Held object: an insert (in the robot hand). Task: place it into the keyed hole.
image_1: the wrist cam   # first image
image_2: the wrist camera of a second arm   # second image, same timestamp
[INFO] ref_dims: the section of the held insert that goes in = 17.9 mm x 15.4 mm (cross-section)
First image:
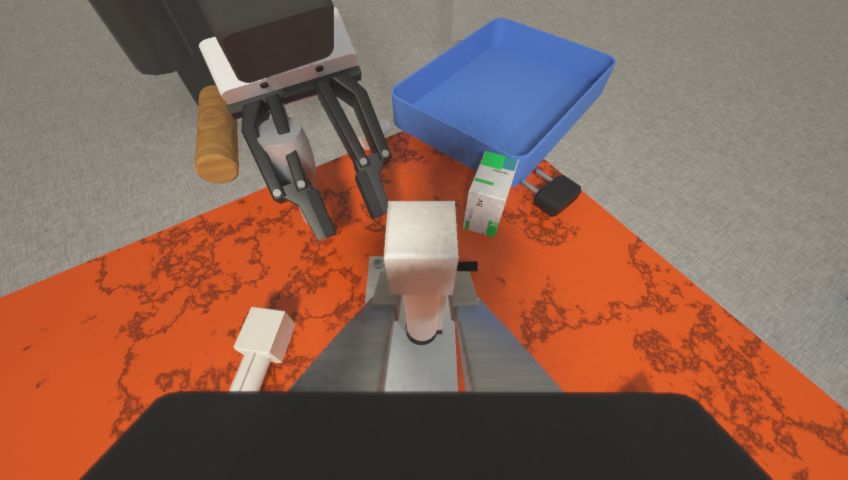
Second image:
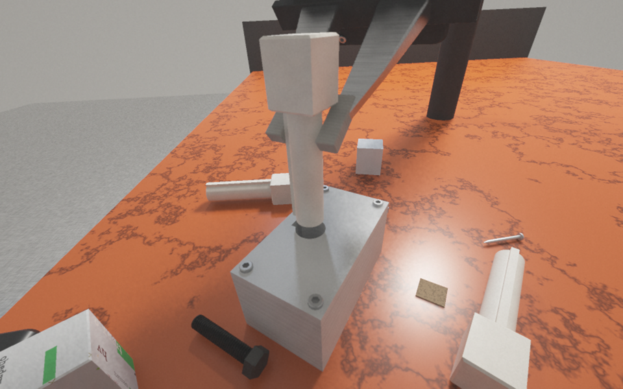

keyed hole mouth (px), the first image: [421, 328]
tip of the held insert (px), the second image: [310, 218]
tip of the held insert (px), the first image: [422, 326]
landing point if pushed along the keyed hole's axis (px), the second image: [310, 227]
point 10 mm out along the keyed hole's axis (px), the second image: [309, 214]
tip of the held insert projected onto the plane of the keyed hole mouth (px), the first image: [422, 330]
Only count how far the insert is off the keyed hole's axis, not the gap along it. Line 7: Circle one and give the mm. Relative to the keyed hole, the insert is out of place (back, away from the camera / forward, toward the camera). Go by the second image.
Back, away from the camera, 0.9 mm
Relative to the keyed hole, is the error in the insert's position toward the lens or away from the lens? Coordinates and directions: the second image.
Away from the lens
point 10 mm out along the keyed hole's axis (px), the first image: [421, 322]
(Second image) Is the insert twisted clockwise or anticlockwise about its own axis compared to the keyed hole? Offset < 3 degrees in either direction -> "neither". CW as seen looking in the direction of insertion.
neither
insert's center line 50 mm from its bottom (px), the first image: [421, 281]
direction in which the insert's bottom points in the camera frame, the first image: [0.00, 0.56, 0.83]
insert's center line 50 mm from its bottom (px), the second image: [305, 131]
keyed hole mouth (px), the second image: [310, 228]
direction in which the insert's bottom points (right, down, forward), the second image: [0.04, 0.84, 0.55]
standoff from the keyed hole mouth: 0.65 cm
